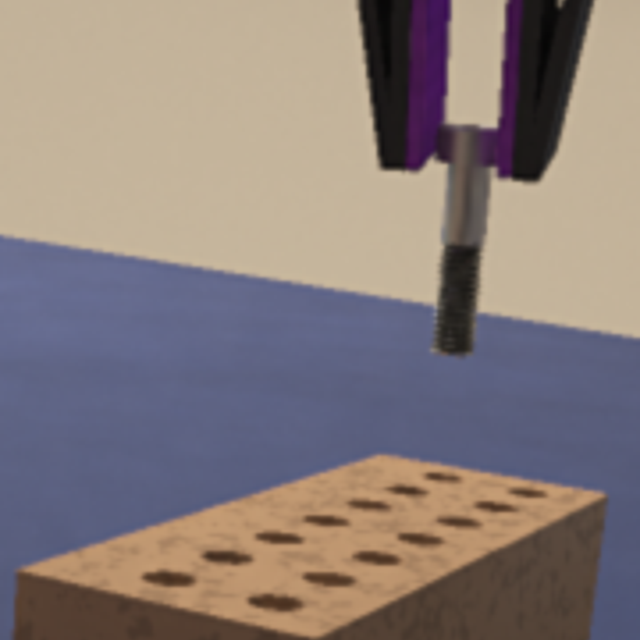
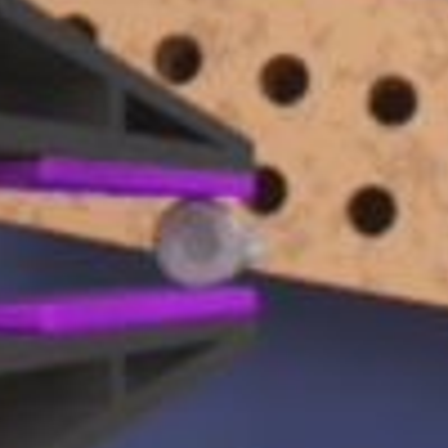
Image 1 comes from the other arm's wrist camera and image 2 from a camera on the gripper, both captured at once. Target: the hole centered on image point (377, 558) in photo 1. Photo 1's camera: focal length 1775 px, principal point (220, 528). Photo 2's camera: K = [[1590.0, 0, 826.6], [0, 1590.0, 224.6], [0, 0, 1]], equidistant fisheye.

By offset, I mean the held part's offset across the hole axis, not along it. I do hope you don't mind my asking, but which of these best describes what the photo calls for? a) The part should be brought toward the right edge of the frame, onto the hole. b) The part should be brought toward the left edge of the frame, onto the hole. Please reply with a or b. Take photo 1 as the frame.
b
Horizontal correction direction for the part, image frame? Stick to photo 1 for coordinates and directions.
left
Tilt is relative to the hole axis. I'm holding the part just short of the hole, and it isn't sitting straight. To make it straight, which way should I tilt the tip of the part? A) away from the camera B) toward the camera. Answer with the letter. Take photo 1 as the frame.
B
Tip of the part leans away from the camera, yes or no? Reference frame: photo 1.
Yes
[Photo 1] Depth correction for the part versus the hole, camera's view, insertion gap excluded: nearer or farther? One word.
farther
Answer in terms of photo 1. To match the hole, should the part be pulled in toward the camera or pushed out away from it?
Pushed out
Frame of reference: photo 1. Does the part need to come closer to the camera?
No.
